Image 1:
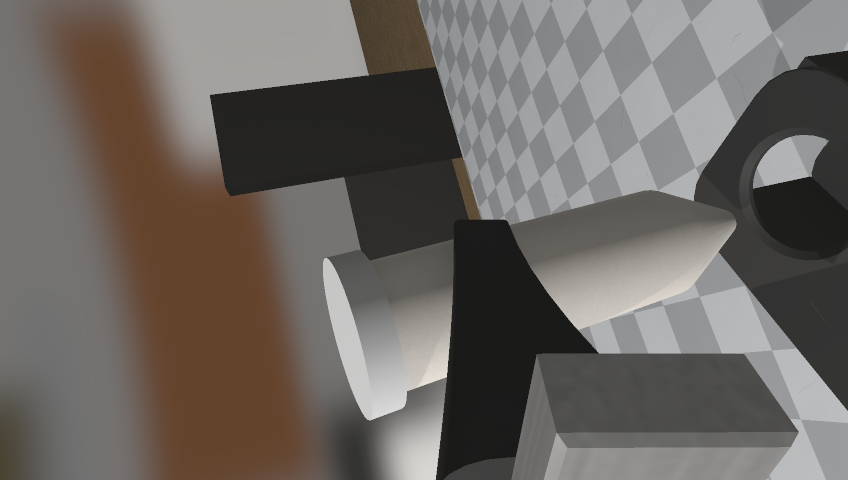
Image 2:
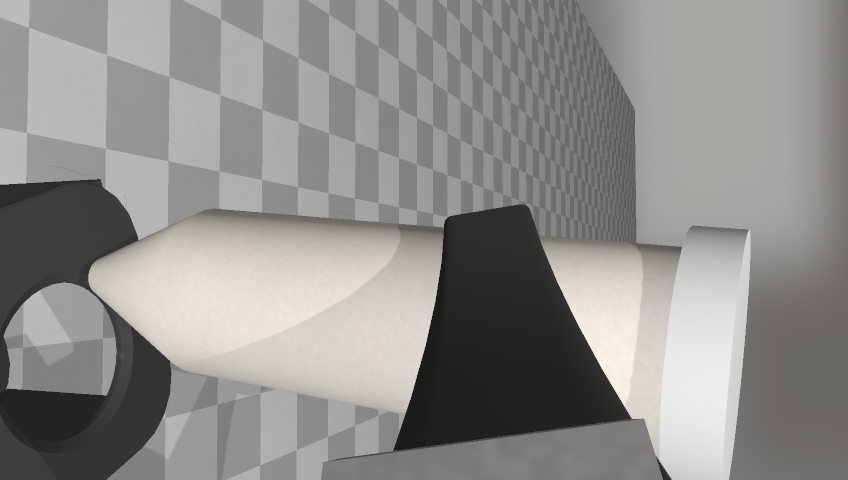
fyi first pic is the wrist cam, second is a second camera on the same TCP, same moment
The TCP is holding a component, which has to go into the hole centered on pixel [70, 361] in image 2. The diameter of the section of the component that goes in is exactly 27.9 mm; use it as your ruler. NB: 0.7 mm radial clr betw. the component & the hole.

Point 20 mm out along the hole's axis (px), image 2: (157, 365)
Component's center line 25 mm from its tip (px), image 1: (655, 243)

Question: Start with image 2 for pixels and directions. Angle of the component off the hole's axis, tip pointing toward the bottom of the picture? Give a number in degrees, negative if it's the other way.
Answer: -6

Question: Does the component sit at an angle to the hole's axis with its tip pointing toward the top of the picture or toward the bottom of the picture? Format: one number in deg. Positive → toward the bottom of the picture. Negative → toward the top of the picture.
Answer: -6
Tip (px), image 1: (724, 222)
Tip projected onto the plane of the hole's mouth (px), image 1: (747, 216)
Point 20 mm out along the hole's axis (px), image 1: (731, 209)
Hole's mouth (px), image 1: (796, 195)
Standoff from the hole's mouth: 7.9 mm
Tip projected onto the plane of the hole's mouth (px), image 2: (70, 275)

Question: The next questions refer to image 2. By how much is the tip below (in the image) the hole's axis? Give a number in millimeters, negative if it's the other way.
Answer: -15.8
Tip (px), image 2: (103, 275)
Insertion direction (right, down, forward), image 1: [0.96, -0.20, 0.22]

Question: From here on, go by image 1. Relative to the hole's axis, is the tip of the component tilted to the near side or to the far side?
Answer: Far side

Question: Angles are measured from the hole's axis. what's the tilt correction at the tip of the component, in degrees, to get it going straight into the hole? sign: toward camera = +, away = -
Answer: +6°
